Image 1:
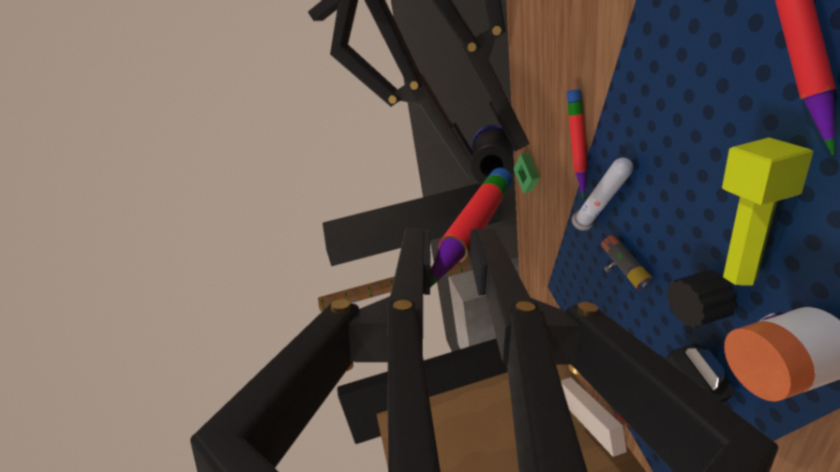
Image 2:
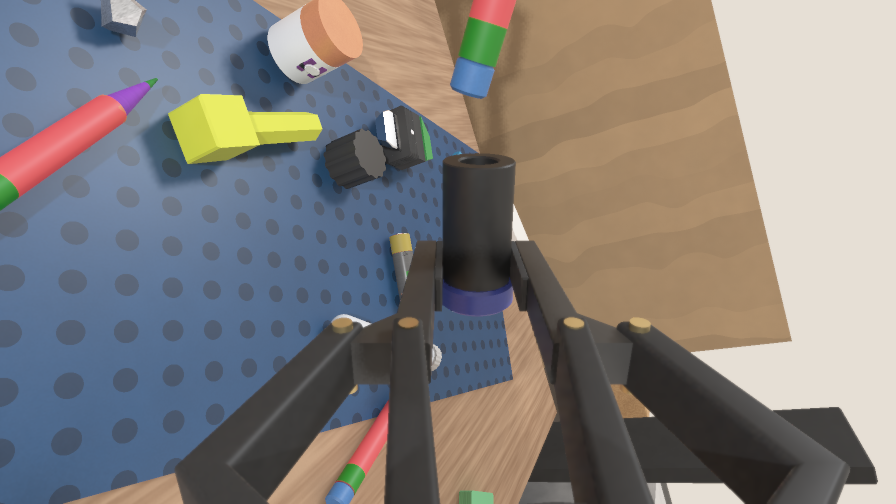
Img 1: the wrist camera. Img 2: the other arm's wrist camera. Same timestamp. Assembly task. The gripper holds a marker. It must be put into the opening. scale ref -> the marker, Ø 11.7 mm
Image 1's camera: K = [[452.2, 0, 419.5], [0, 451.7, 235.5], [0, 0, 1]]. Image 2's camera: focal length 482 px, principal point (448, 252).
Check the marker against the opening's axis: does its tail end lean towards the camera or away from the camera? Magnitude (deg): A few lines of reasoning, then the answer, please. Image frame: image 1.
Leading end at (501, 178)
50 mm back along its center line: (469, 225)
If it were straight, that would be at (502, 216)
The difference has a component of 11.3 px away from the camera
At about 2.29 px/mm, that's 11.3 / 2.29 = 4.9 mm
Its tail end leans asin(4.9 / 50) = 6° that way, so its leading end points towards the camera
=> 6 degrees away
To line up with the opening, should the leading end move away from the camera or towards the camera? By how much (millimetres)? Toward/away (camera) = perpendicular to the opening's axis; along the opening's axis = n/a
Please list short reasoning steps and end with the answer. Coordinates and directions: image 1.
Image 1: leading end at (501, 178), opening at (492, 166)
Image 2: leading end at (467, 93), opening at (479, 160)
Let g be the gap along the axis, d the offset away from image 1's camera, and s the offset to the right in image 1
s ≈ 4.9 mm
In image 1 it looks 5.9 mm out along the axis: 0.27 g + 0.96 d - 0.03 s = 5.9
In image 2 it looks 19.9 mm out along the axis: 0.98 g + 0.19 d + 0.09 s = 19.9
Solving: g = 19.7 mm, d = 0.8 mm
=> 0.8 mm towards
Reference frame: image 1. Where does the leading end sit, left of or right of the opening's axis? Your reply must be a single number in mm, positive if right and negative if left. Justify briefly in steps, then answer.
Leading end at (501, 178), opening at (492, 166)
Gap along the axis ≈ 19.7 mm
Pushed straight in, it lands at (501, 167)
Its miss has a component of 9.3 px right
Scale that way ≈ 1.89 px/mm
Offset = 9.3 / 1.89 = 4.9 mm
=> 4.9
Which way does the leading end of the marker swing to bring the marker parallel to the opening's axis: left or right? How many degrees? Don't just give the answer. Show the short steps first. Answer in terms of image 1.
Leading end at (501, 178)
50 mm back along its center line: (469, 225)
If it were straight, that would be at (502, 216)
The difference has a component of 33.1 px left
At about 2.5 px/mm, that's 33.1 / 2.5 = 13.2 mm
Its tail end leans asin(13.2 / 50) = 15° that way, so its leading end points right
=> 15 degrees left
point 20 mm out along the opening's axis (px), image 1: (491, 177)
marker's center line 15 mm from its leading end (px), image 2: (482, 42)
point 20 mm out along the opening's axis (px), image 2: (480, 93)
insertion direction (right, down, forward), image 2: [0.00, 0.92, 0.39]
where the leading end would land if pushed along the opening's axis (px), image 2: (466, 158)
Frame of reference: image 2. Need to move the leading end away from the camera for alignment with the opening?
no
